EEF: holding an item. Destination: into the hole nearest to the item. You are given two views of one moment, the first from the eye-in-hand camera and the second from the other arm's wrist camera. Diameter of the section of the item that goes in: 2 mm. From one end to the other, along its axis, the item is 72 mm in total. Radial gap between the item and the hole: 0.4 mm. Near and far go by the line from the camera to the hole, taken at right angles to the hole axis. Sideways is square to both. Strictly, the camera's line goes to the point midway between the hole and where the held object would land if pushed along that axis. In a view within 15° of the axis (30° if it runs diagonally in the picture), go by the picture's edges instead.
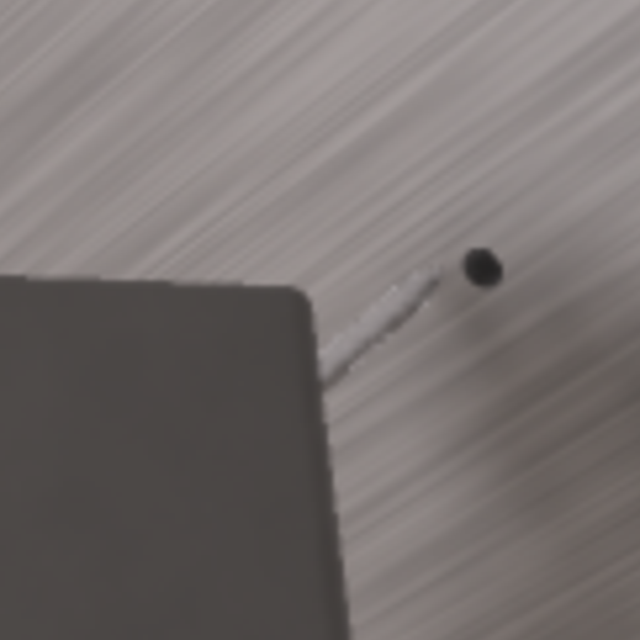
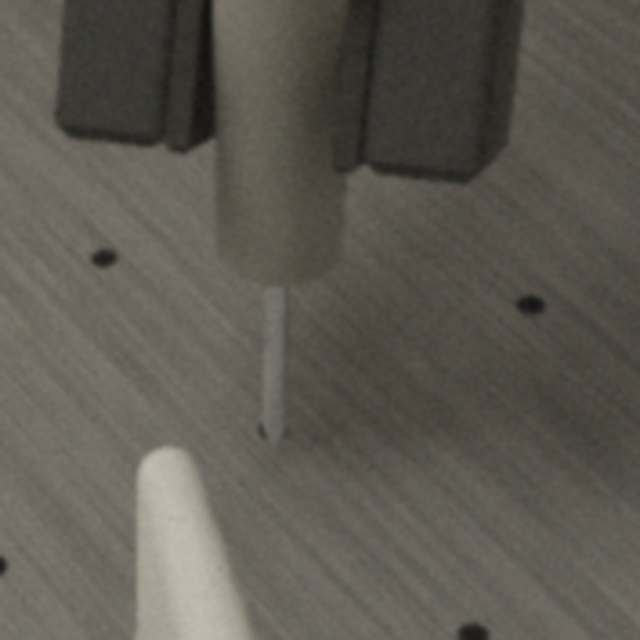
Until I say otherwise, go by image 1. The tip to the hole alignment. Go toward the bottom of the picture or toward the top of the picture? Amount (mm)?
Down, 1.6 mm

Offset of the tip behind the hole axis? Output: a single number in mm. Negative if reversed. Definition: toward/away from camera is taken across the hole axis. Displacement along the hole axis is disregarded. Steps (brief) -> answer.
Image 1: tip at [442, 268], hole at [482, 268]
Image 2: tip at [274, 450], hole at [272, 430]
Let g be the gap along the axis, d the offset away from image 1's camera, and s the offset downward in image 1
s ≈ -1.6 mm
In image 1 it looks 1.8 mm out along the axis: 0.56 g + 0.83 d + 0.01 s = 1.8
In image 2 it looks -1.8 mm out along the axis: 0.71 g - 0.56 d + 0.44 s = -1.8
Solving: g = 0.1 mm, d = 2.1 mm
Final answer: 2.1
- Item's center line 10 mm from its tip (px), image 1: [363, 336]
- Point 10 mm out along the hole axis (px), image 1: [410, 332]
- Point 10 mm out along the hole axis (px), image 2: [270, 350]
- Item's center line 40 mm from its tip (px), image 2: [281, 110]
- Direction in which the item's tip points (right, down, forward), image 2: [0.06, 0.72, 0.69]
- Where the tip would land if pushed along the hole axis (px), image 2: [274, 451]
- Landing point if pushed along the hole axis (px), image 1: [443, 267]
